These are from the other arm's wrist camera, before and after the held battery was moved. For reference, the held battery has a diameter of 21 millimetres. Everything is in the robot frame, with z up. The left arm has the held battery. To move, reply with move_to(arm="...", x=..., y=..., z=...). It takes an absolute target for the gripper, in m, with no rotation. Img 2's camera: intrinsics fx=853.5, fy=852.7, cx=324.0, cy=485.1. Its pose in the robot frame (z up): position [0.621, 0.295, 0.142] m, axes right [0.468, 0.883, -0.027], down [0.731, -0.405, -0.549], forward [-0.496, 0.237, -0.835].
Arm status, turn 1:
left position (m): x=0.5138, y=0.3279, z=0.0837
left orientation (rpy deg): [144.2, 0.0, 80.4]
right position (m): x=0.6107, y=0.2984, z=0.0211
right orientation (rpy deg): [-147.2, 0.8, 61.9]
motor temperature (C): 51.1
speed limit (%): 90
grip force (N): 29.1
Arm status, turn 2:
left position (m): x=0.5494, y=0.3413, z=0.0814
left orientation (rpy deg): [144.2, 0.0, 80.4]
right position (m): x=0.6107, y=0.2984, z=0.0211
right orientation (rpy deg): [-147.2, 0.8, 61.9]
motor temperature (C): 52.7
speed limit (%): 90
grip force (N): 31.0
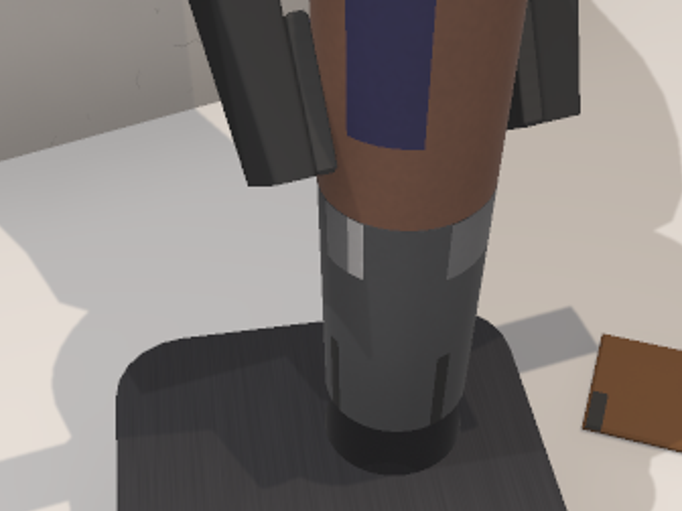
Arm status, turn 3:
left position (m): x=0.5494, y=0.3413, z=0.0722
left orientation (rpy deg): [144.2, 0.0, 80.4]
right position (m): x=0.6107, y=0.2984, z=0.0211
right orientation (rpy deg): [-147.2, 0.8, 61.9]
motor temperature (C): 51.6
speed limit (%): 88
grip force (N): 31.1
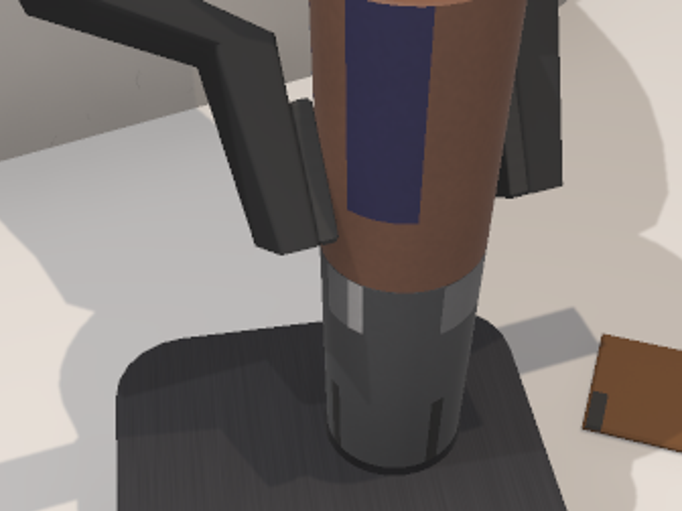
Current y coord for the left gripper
0.3413

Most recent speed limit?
88%

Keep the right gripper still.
move_to(arm="right", x=0.6107, y=0.2984, z=0.0211)

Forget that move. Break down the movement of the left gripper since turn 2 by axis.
x=0.0000, y=0.0000, z=-0.0092
